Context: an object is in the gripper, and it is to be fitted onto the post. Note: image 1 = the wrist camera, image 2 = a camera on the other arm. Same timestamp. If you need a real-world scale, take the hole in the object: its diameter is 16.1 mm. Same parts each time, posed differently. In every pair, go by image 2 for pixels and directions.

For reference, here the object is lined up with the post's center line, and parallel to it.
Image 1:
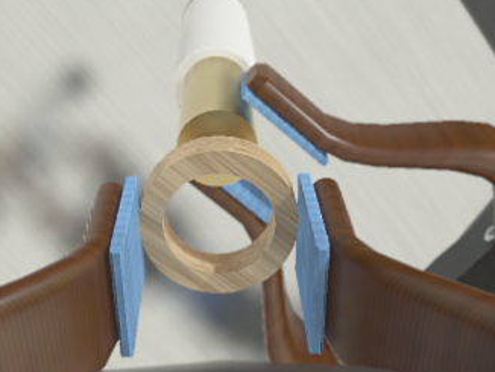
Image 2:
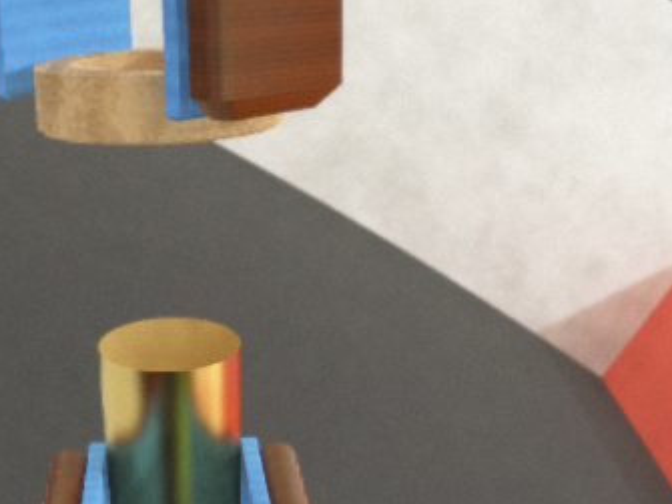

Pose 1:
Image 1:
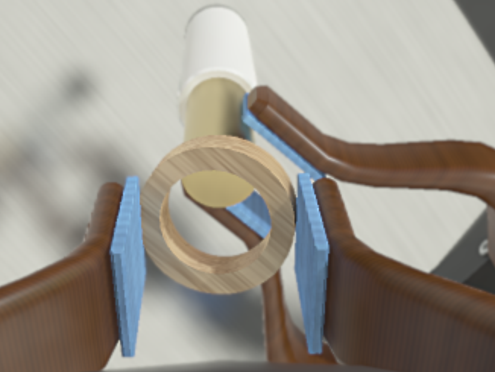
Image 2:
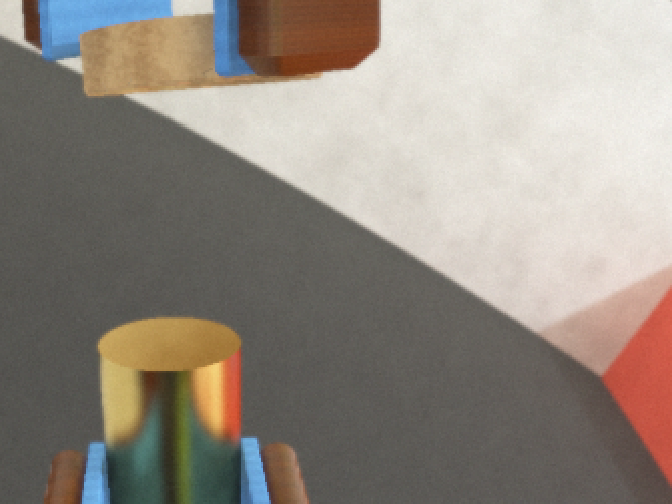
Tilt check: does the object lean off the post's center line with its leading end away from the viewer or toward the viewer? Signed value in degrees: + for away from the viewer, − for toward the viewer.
-10
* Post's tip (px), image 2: (169, 343)
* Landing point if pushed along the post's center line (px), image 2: (209, 328)

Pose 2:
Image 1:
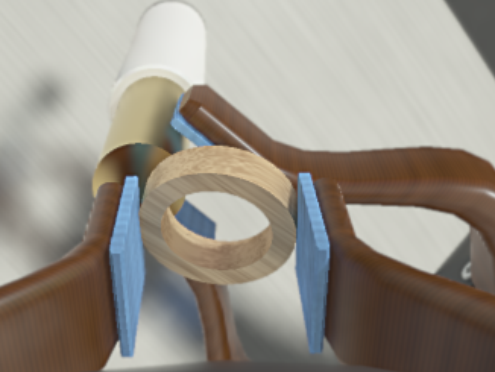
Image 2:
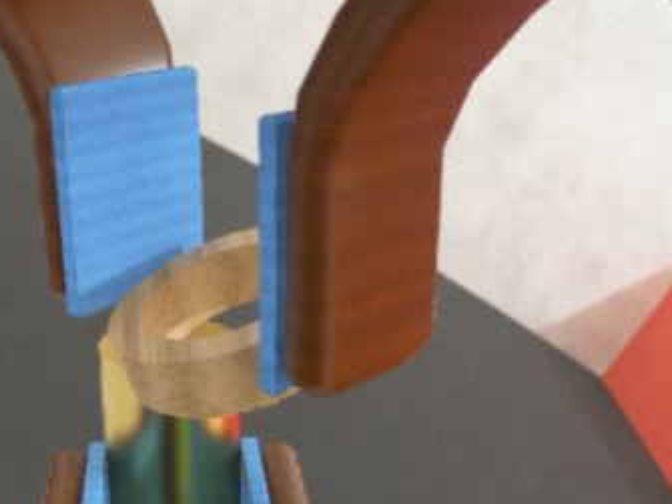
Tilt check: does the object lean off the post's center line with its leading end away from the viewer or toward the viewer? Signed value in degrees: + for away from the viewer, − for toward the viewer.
7
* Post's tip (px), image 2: (169, 343)
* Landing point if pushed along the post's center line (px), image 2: (248, 382)
